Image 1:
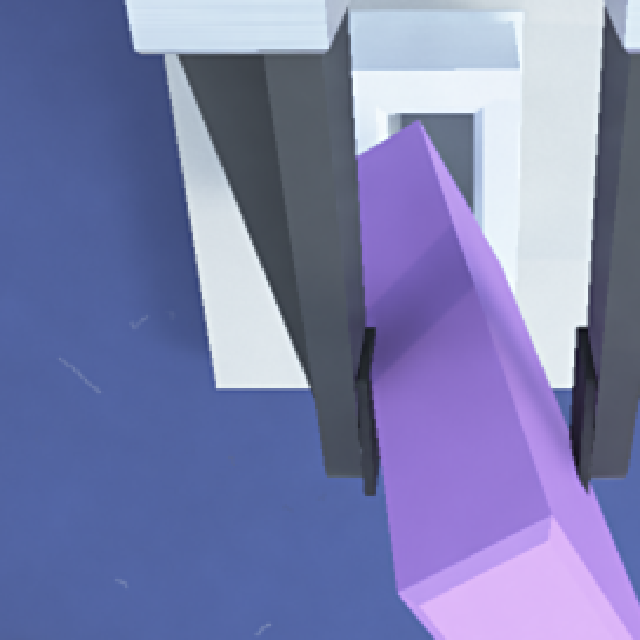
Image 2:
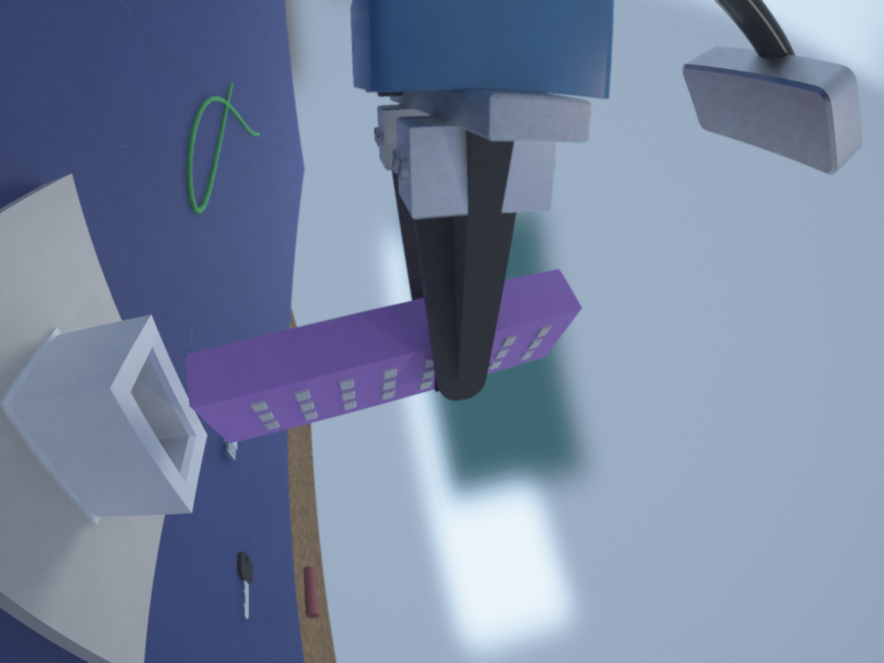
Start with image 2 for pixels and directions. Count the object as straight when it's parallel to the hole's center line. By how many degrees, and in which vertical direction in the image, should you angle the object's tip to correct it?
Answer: 5° up

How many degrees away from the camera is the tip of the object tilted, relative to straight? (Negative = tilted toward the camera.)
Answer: -7°

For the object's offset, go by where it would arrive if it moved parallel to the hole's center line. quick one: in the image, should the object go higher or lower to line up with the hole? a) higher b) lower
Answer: b

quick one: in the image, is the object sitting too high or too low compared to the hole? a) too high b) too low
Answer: a

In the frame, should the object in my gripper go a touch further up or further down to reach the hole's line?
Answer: down

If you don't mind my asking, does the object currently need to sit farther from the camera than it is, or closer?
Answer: farther
